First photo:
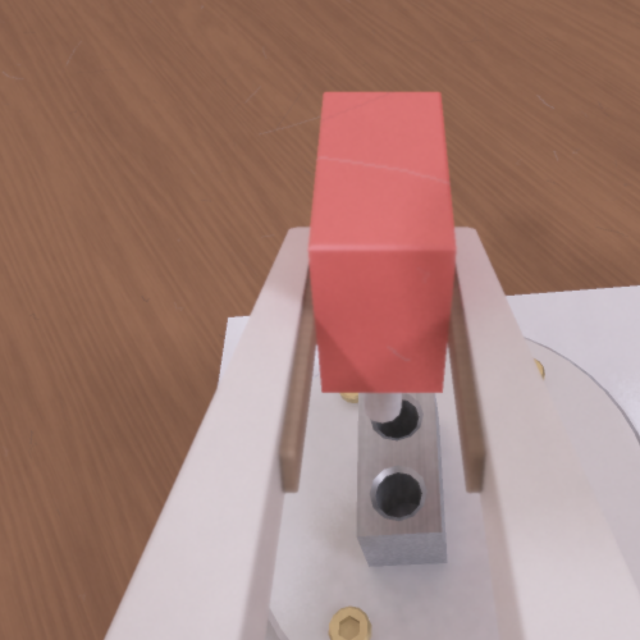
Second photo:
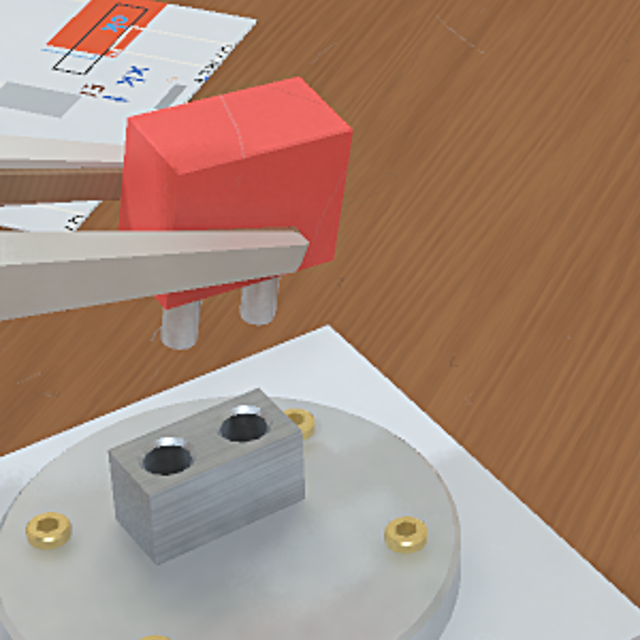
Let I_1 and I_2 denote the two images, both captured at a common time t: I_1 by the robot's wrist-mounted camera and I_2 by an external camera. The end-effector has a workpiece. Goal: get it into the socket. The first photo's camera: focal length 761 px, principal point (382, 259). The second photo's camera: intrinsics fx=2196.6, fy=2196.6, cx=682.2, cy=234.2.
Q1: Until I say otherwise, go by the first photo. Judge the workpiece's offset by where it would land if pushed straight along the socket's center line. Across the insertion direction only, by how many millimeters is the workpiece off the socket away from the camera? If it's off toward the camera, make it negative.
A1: +3.1 mm

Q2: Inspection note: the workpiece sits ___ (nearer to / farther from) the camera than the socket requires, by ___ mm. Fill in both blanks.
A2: Farther from, 3.1 mm

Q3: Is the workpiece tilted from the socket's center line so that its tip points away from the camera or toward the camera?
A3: Toward

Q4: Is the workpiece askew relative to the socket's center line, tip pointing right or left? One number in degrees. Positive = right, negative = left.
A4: -8

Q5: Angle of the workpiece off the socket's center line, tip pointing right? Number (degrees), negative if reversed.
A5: -8

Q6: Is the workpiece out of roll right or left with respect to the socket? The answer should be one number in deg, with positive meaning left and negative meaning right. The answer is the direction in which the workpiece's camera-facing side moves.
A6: 0
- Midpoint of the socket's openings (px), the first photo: (397, 452)
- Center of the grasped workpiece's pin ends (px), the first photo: (382, 367)
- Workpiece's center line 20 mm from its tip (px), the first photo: (382, 258)
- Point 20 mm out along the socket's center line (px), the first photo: (380, 383)
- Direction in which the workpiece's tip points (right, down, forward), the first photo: [0.00, 0.71, 0.71]
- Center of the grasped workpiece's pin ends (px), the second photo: (218, 325)
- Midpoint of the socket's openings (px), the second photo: (205, 439)
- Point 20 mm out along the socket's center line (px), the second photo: (196, 325)
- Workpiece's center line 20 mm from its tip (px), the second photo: (232, 208)
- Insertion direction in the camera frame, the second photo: [-0.06, 0.82, 0.57]
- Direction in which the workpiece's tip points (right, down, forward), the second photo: [-0.21, 0.79, 0.58]
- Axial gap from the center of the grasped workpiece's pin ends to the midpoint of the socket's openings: 18.5 mm
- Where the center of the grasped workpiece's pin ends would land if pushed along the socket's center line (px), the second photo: (226, 431)
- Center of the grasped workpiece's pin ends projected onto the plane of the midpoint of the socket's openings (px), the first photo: (397, 432)

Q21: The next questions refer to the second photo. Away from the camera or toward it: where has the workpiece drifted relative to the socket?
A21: Away from it
